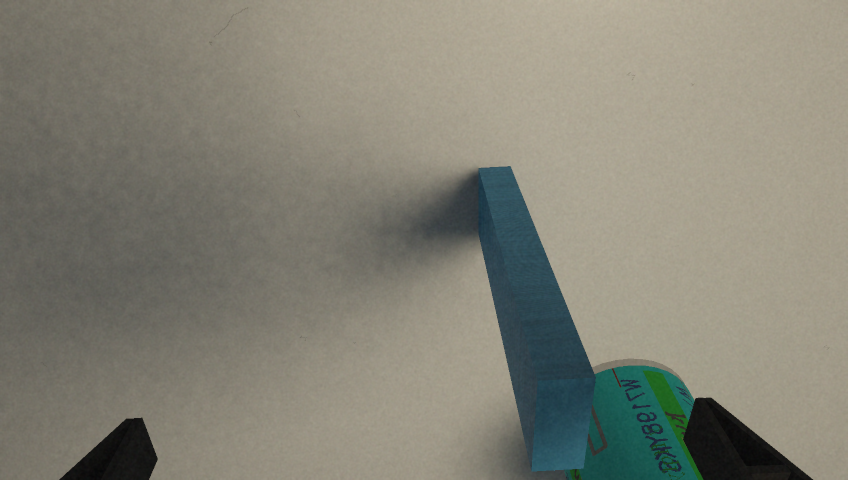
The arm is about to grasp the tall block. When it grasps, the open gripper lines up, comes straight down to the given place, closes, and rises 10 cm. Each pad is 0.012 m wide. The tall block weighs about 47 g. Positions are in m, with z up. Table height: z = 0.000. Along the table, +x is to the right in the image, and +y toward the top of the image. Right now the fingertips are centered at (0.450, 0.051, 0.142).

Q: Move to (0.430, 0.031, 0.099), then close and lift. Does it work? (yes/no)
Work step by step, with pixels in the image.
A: Open fingertips: (155, 367) and (537, 354)
Their height above the table: 0.099 m
Way in: a finger hits the tall block at (554, 437).
Answer: no
